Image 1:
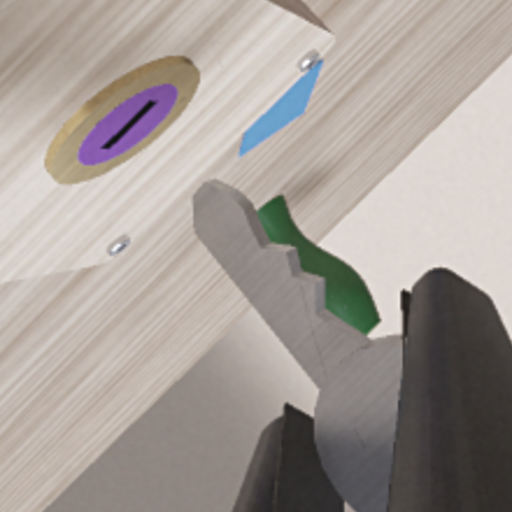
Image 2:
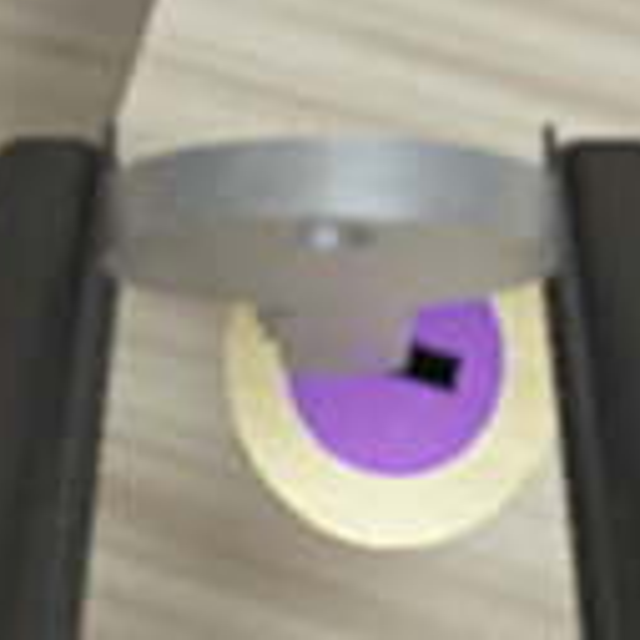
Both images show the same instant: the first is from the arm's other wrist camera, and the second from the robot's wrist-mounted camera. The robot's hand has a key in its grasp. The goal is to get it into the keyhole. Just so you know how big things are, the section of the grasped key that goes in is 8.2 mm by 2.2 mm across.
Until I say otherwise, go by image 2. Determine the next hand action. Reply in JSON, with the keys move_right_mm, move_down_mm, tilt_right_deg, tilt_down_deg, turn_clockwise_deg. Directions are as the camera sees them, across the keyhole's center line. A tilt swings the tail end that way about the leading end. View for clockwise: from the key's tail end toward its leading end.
{"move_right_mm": 4.0, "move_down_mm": -2.0, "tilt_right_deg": 0, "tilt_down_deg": 0, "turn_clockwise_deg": 16}
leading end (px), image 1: (203, 186)
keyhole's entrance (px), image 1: (129, 124)
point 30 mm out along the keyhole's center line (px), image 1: (286, 320)
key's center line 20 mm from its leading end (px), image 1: (316, 325)
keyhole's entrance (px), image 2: (394, 355)
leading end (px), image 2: (330, 356)
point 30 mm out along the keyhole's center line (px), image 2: (409, 260)
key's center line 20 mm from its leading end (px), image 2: (330, 290)
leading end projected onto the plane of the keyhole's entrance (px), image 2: (330, 390)
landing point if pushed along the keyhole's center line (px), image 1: (136, 104)
